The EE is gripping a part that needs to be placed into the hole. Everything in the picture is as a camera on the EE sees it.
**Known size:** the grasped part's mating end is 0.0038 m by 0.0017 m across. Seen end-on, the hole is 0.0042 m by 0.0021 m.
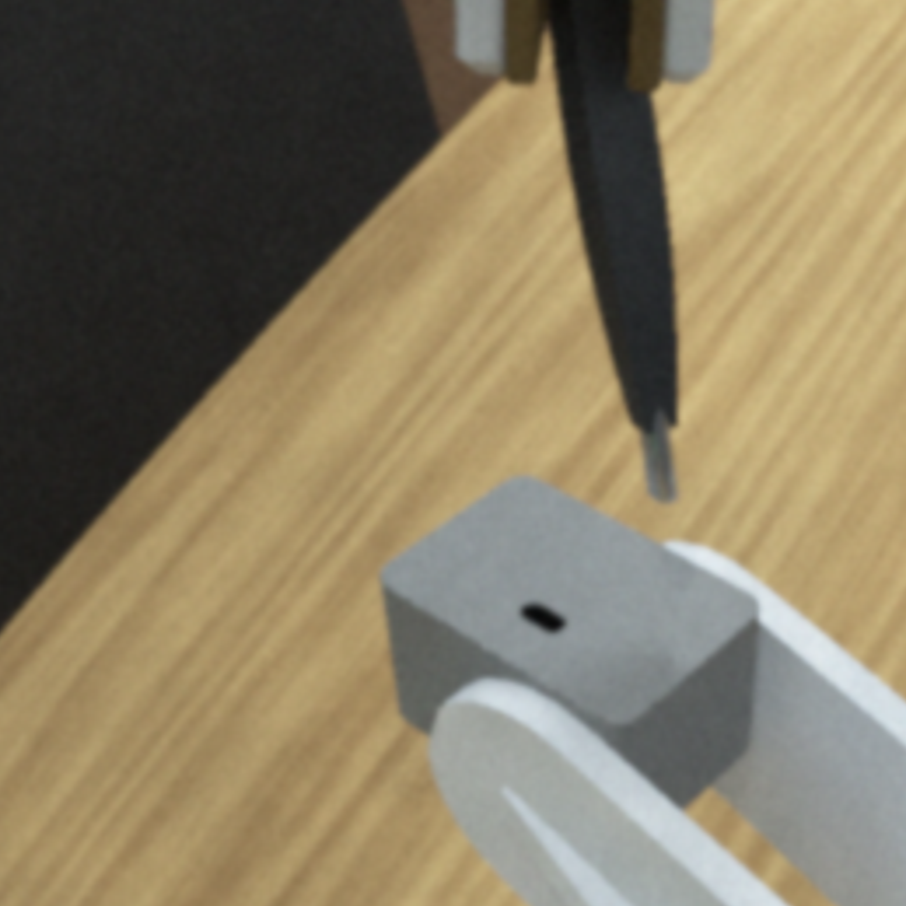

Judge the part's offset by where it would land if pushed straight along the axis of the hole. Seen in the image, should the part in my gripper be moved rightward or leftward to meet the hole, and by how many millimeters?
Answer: Leftward, 9.4 mm
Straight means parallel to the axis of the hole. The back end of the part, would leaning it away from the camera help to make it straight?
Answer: No
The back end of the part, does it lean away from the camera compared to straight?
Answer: Yes
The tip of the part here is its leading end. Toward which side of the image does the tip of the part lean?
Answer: Right
